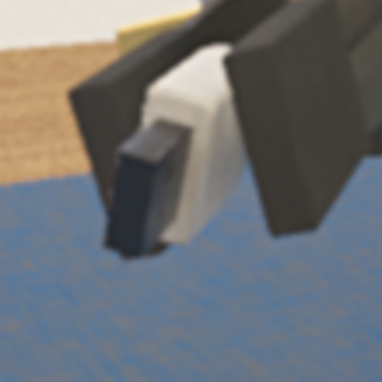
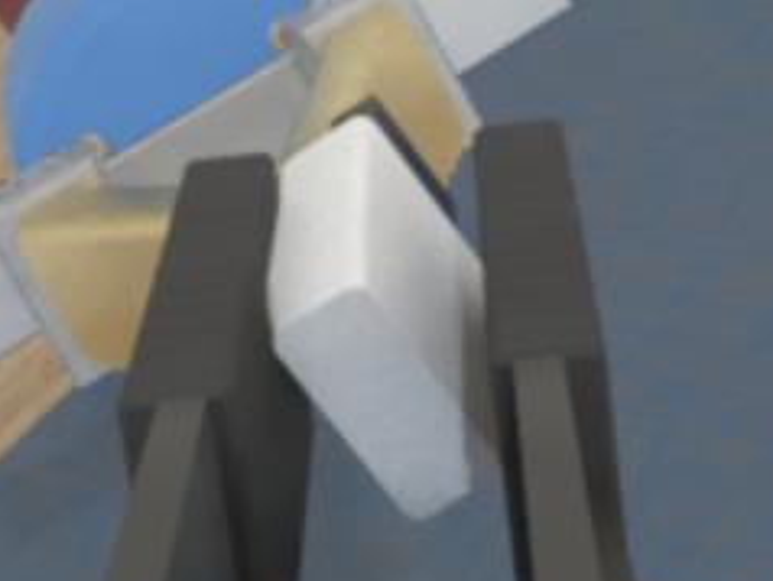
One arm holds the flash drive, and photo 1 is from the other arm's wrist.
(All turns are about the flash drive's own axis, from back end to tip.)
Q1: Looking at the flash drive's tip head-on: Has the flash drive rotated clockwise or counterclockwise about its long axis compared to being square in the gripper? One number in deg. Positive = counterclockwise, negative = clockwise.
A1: -28

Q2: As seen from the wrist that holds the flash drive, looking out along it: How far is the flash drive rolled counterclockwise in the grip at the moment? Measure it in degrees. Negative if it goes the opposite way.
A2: 28

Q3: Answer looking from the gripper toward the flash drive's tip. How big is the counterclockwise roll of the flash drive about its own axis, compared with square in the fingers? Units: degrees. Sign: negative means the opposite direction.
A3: 28

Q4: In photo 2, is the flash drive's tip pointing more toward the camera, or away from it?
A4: Away
